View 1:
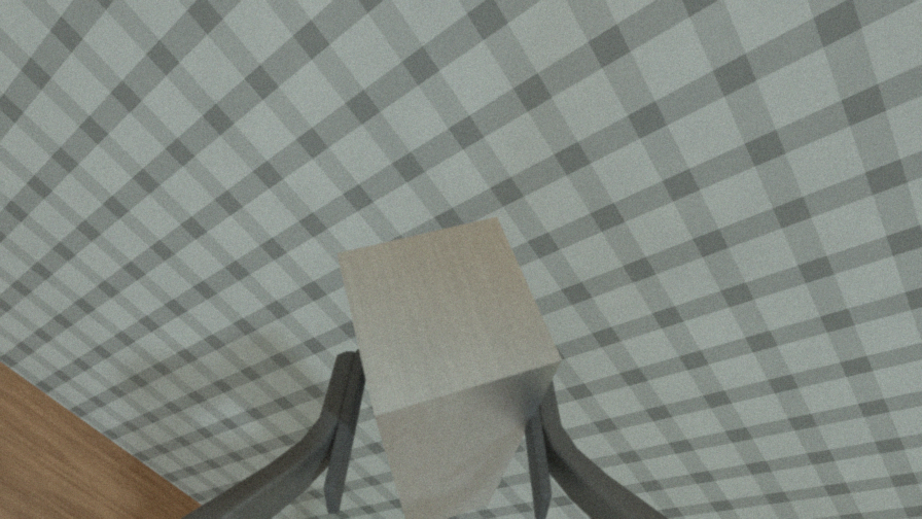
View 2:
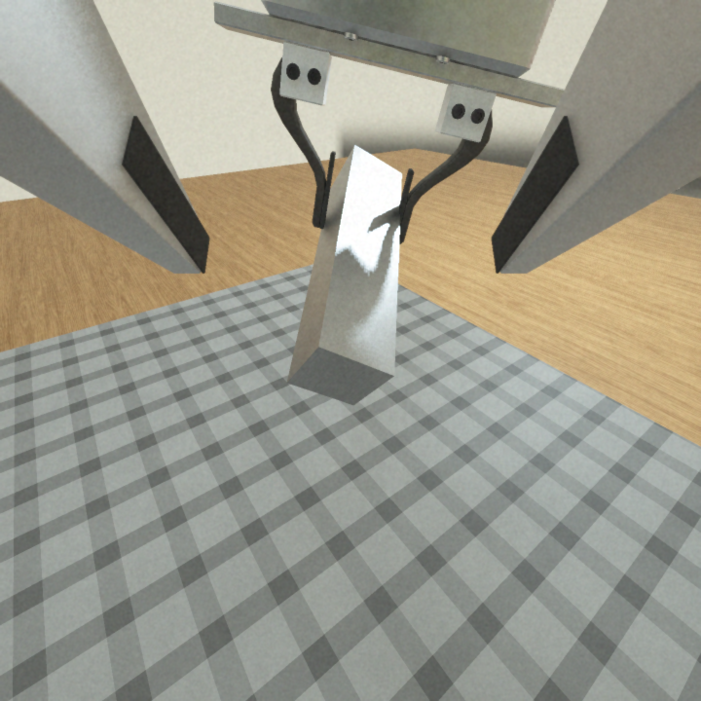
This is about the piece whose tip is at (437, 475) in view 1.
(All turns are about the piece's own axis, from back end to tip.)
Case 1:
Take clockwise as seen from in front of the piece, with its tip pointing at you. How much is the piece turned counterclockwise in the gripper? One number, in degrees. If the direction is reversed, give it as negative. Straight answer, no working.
-19
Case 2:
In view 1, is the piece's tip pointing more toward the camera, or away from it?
away
